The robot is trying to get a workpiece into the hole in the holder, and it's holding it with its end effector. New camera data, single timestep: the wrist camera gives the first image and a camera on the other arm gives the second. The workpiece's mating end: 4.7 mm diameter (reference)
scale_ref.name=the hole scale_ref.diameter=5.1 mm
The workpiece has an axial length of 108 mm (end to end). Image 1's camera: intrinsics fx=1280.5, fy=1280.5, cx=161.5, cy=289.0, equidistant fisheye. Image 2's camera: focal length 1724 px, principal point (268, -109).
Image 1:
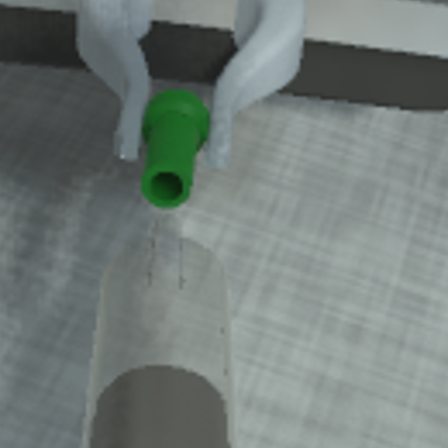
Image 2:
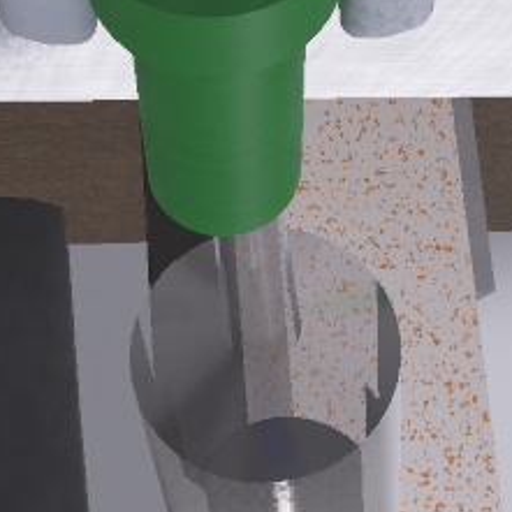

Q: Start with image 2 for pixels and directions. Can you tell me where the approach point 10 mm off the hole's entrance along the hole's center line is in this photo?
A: (228, 247)
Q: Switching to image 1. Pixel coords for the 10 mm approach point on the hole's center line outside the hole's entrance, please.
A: (160, 221)
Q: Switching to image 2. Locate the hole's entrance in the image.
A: (224, 164)
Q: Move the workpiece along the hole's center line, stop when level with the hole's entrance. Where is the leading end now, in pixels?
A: (243, 128)
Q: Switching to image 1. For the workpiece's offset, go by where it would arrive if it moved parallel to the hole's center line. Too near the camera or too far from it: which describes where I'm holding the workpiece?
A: Too far from it.
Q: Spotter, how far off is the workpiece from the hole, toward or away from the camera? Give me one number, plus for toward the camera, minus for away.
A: -2.0 mm
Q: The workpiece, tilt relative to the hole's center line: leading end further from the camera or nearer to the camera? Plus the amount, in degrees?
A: 4° further
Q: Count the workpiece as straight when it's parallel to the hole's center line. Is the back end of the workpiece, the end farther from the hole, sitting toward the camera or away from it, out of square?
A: Toward the camera
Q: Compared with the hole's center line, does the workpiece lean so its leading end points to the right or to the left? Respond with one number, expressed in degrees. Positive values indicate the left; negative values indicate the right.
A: 3
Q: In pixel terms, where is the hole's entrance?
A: (166, 186)
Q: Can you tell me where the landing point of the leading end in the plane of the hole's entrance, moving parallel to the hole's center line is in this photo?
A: (171, 198)
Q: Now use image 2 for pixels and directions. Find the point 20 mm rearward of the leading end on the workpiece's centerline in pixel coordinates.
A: (266, 355)
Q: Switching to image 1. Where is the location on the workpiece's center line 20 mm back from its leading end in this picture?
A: (165, 296)
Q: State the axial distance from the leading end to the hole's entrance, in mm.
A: 7.7
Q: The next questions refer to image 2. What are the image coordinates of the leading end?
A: (245, 195)
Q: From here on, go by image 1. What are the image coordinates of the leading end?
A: (167, 225)
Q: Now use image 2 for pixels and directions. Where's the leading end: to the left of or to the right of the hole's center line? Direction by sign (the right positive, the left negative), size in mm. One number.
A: 1.0
